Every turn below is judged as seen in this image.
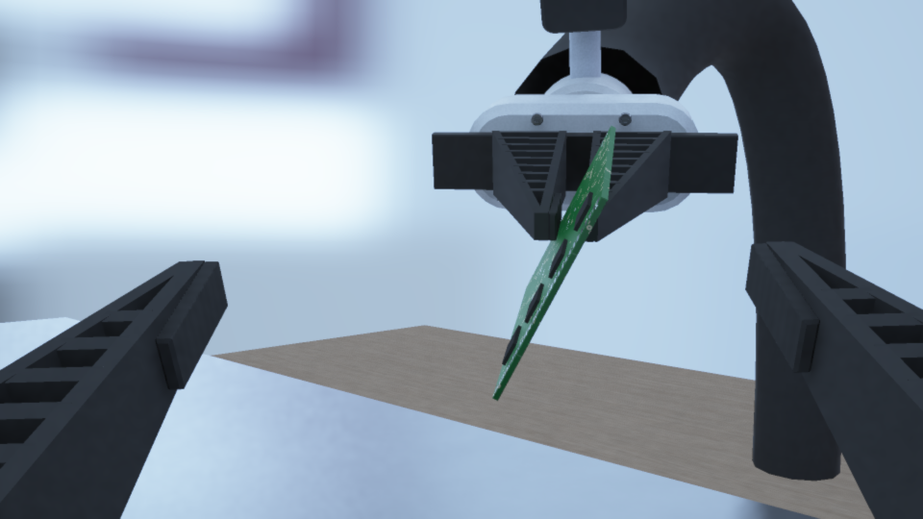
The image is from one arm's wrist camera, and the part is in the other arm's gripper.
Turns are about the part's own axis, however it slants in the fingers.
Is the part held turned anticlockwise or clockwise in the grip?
clockwise
